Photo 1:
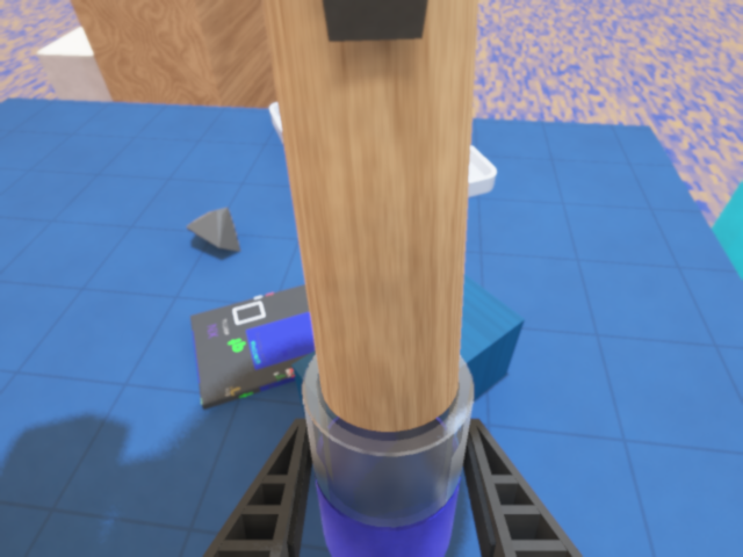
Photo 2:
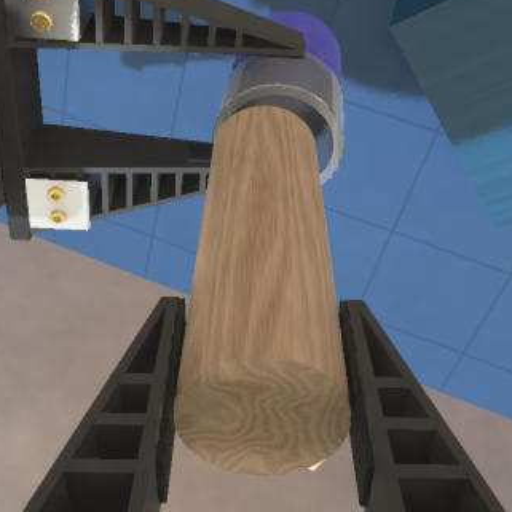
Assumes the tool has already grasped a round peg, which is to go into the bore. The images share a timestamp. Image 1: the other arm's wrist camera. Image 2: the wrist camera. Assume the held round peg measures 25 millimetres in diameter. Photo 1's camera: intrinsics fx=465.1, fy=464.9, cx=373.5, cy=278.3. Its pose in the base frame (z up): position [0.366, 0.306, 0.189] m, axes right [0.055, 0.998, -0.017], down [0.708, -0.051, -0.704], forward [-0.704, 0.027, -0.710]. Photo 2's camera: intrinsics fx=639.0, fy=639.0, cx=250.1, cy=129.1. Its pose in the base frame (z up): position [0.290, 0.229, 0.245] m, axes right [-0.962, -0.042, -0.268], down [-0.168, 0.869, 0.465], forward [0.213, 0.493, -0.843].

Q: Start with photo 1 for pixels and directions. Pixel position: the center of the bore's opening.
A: [387, 379]
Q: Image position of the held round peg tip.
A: [389, 377]
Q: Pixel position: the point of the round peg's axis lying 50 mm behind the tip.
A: [374, 86]
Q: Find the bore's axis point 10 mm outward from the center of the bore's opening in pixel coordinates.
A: [387, 341]
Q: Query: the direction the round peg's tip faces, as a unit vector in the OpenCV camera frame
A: [0.05, 0.85, 0.52]
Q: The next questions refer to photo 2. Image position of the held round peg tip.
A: [264, 151]
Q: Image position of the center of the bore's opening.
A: [277, 144]
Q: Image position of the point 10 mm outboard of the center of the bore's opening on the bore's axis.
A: [274, 166]
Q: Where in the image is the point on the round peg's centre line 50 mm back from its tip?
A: [263, 295]
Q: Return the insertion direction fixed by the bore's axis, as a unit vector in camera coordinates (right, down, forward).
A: [0.10, -0.50, 0.86]
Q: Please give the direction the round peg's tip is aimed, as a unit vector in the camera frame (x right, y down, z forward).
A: [0.02, -0.47, 0.88]
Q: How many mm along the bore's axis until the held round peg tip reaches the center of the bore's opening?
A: 4 mm
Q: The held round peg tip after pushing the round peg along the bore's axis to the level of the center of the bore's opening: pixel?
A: [265, 143]
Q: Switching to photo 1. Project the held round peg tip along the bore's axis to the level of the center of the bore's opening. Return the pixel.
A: [389, 391]
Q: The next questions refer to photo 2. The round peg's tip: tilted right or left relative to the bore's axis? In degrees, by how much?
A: Left, 4°
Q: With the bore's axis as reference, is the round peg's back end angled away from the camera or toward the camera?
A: Toward
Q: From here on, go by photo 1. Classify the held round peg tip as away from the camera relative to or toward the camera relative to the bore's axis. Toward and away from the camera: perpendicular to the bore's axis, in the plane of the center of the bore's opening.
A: Toward
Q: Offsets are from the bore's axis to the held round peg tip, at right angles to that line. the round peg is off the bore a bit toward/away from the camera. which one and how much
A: toward, 3 mm
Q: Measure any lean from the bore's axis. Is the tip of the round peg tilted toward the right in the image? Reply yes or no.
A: yes
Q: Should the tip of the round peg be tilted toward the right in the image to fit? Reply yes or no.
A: no
